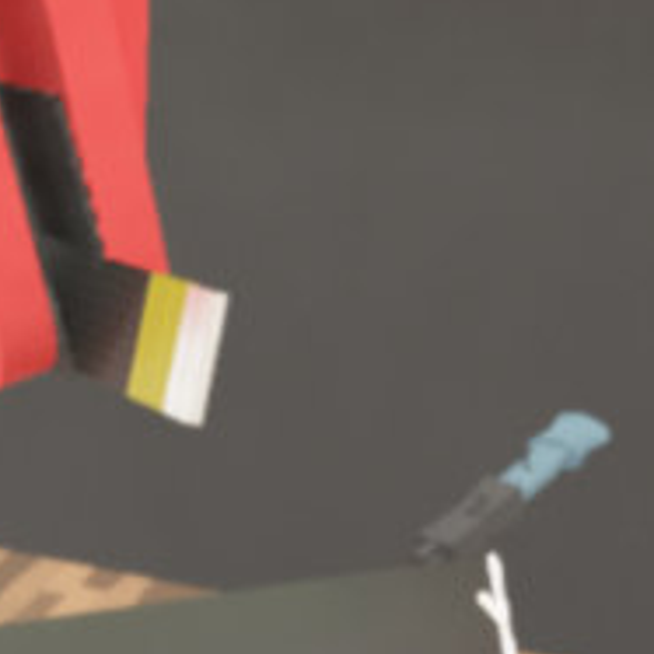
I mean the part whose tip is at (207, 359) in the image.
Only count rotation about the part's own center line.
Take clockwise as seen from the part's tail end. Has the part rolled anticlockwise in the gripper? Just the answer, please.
Yes
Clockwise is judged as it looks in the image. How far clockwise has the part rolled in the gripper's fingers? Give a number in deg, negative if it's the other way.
29
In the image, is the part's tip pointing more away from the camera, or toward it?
Toward
